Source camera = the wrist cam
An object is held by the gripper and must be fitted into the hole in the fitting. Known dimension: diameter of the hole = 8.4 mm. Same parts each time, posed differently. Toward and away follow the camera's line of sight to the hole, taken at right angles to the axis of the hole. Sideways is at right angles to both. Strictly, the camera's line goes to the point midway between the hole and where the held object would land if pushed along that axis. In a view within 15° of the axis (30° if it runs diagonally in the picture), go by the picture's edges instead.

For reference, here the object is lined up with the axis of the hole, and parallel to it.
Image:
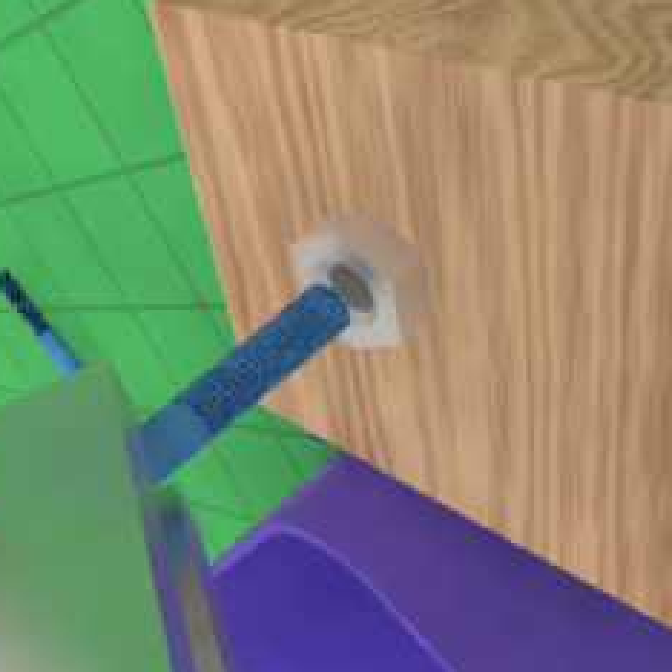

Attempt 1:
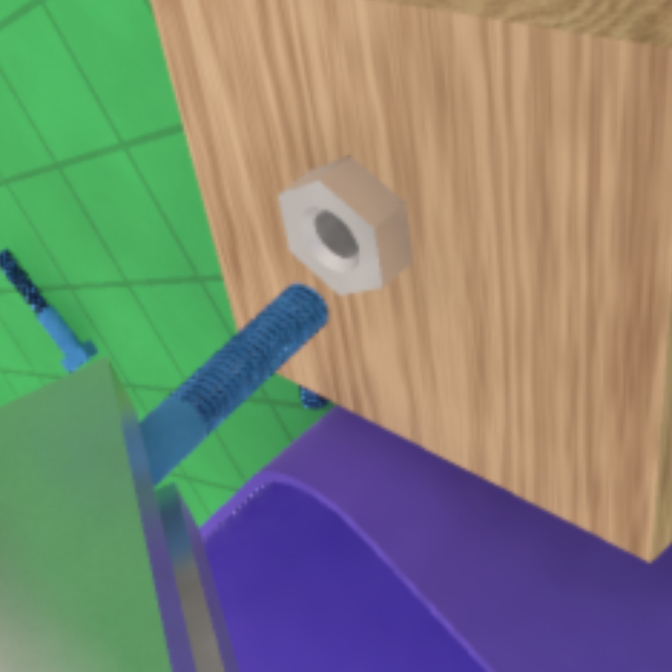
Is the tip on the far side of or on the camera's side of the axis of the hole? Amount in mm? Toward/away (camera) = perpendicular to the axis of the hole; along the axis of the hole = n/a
Camera's side, 1.0 mm
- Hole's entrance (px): x=329, y=240
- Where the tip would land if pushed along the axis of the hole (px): x=355, y=265
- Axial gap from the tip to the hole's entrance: 10.0 mm

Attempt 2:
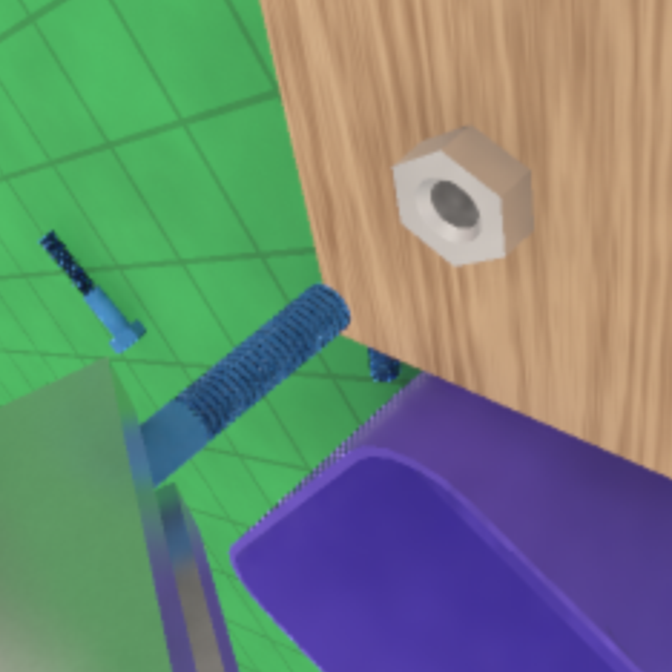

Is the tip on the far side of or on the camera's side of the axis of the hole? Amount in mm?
Camera's side, 2.0 mm

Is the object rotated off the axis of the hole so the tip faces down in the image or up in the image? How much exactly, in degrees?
Down, 1.7°
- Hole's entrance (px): x=447, y=211
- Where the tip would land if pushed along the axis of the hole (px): x=449, y=200
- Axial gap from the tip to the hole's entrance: 25.3 mm

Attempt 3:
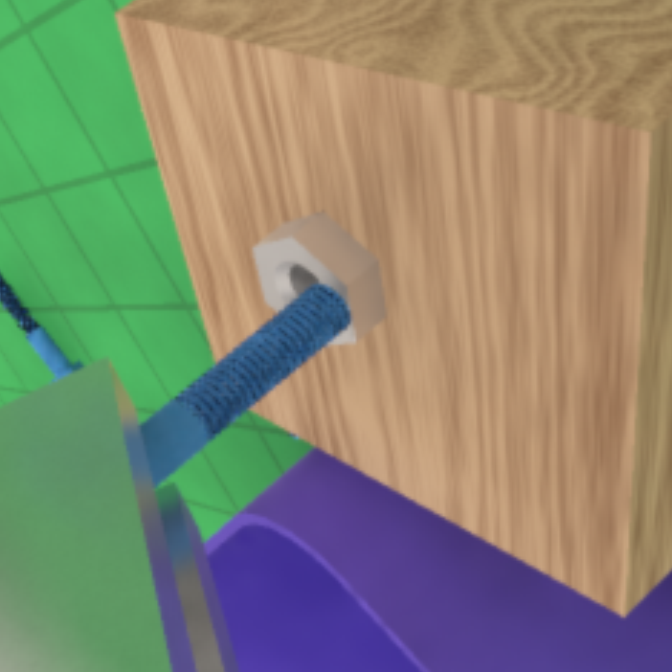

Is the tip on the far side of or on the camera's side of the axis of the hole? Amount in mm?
Camera's side, 8.0 mm

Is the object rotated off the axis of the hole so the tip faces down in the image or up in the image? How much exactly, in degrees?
0.0°
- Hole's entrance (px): x=303, y=294
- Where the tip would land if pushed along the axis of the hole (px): x=343, y=295
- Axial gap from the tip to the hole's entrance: 2.6 mm

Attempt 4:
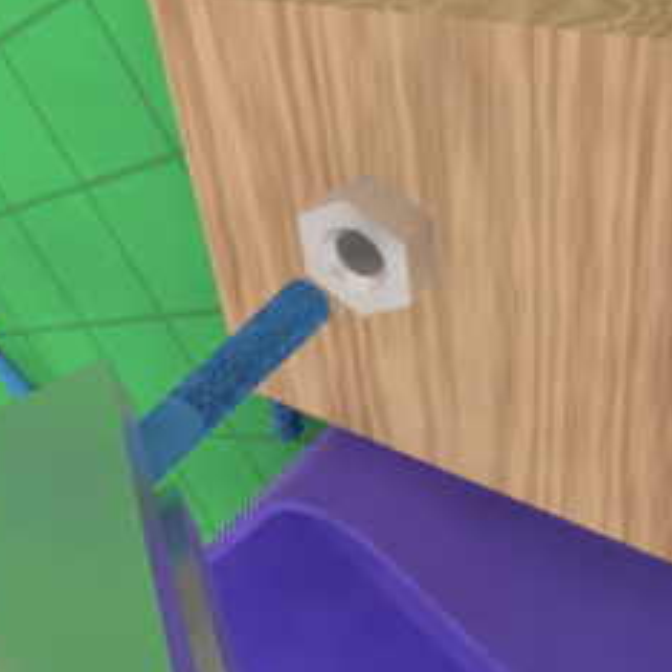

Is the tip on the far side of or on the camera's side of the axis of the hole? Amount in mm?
0.0 mm

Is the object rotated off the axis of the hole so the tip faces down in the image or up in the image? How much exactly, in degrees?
Up, 0.2°
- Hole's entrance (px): x=353, y=259
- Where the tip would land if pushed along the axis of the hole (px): x=352, y=259
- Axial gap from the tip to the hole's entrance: 10.1 mm

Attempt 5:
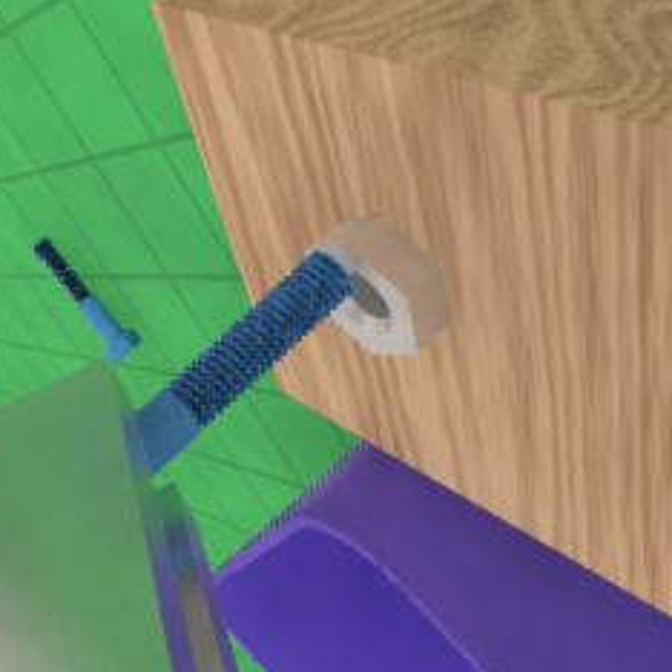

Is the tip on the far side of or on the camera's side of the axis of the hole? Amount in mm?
Camera's side, 6.3 mm

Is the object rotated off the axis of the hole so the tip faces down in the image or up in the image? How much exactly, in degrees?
Up, 1.8°
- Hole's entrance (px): x=359, y=301
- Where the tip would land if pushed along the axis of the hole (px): x=350, y=257
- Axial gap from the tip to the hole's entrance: 3.0 mm
